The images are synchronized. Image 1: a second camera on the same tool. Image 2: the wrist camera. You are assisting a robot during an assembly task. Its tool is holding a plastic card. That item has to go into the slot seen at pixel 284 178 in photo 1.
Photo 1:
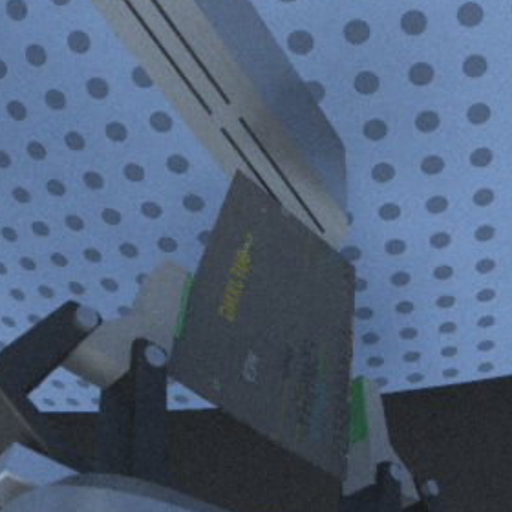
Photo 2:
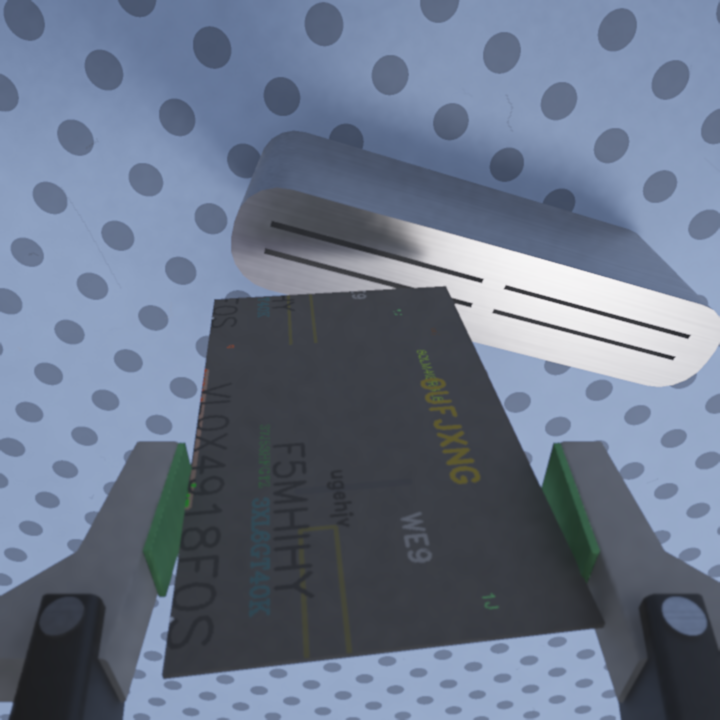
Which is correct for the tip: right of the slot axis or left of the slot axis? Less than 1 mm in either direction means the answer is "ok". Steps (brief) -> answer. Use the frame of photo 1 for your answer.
Tip at [298, 220], slot at [284, 178]
Gap along the axis ≈ 12.1 mm
Pushed straight in, it lands at [300, 198]
Its miss has a component of 17.6 px right
Scale that way ≈ 2.89 px/mm
Offset = 17.6 / 2.89 = 6.1 mm
Final answer: right

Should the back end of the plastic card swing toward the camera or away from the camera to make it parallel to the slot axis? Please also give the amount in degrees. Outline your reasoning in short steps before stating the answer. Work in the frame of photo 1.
If it were straight, the plastic card would be seen about 39° from end-on
It's seen about 34° from end-on
Its back end leans 39 - 34 = 5° toward the camera, so its tip points away from the camera
Final answer: away, 5°

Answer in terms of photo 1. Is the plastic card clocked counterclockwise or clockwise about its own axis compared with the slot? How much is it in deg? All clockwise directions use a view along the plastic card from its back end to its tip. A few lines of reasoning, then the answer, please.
Across its tip, its midline runs from [240, 171] to [352, 264]
Matched to the slot, that would run from [257, 159] to [335, 274]
So it's rolled about 17° counterclockwise
Final answer: counterclockwise, 17°

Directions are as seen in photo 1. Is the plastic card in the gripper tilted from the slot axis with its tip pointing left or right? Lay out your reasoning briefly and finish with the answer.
Tip at [298, 220]
50 mm back along its center line: [279, 323]
If it were straight, that would be at [289, 335]
The difference has a component of 11.5 px left
At about 3.75 px/mm, that's 11.5 / 3.75 = 3.1 mm
Its back end leans asin(3.1 / 50) = 4° that way, so its tip points right
Final answer: right

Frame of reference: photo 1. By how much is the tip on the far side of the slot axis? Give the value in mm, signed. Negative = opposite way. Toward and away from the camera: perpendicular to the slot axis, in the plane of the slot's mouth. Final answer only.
+7.7

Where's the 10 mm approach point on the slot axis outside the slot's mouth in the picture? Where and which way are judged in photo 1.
[282, 196]

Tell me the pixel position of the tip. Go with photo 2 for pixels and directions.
[332, 293]

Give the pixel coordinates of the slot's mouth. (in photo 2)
[371, 279]

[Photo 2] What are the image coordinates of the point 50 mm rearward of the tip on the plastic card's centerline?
[357, 443]

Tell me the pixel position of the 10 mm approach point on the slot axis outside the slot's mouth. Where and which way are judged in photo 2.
[372, 298]

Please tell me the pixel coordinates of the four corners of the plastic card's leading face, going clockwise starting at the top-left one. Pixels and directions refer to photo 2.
[220, 298], [440, 285], [439, 288], [220, 301]

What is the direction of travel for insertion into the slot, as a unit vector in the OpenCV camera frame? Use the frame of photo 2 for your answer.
[-0.01, -0.56, 0.83]

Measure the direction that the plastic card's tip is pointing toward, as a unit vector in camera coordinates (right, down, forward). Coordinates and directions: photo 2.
[-0.12, -0.59, 0.80]

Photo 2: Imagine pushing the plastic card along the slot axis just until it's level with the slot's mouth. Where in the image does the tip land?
[333, 270]
